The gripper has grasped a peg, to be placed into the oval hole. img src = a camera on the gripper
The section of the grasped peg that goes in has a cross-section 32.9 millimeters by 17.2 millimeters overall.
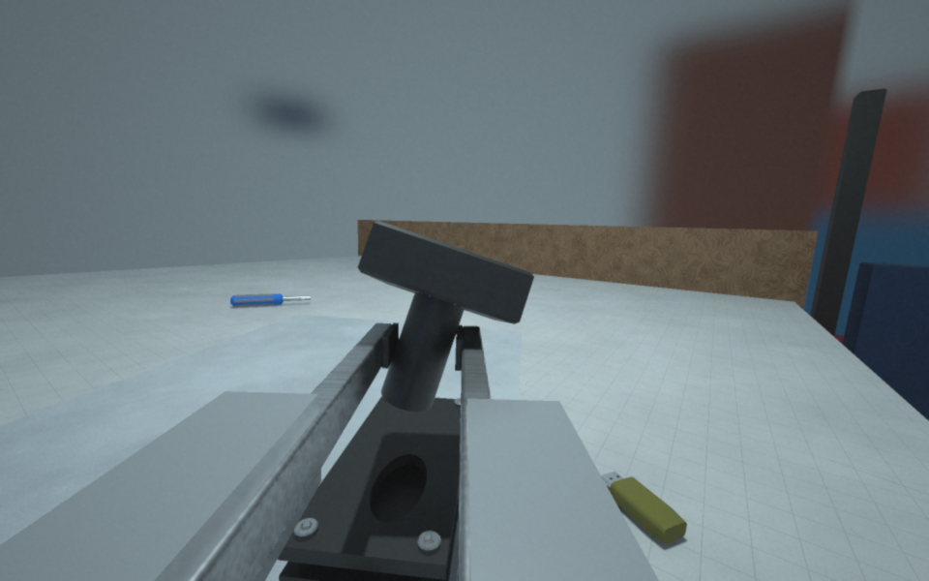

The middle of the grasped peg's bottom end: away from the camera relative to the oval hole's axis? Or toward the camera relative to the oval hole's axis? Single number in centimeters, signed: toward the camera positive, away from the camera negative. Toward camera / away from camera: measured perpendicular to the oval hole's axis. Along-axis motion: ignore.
0.06
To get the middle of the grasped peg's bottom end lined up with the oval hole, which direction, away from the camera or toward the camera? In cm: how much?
0.06 cm away
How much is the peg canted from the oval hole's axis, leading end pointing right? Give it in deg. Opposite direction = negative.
-19
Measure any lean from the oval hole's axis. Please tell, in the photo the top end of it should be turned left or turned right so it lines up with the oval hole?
left
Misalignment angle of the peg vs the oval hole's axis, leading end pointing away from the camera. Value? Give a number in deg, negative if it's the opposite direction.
-11
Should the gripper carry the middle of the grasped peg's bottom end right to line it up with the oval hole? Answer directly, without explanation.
No
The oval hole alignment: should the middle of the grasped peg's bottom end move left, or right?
Left
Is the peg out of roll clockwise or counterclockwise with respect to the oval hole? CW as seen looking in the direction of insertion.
Counterclockwise
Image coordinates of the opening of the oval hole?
(399, 483)
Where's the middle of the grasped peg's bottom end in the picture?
(407, 395)
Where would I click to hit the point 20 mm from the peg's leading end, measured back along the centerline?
(427, 337)
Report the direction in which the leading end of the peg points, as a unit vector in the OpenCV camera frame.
[-0.32, 0.95, -0.07]
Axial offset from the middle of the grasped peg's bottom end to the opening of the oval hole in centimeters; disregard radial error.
3.24 cm
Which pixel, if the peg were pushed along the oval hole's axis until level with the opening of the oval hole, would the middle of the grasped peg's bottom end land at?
(407, 484)
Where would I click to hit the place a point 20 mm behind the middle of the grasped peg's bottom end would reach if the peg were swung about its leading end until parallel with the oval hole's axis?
(408, 336)
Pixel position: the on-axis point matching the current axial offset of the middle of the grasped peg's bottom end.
(400, 395)
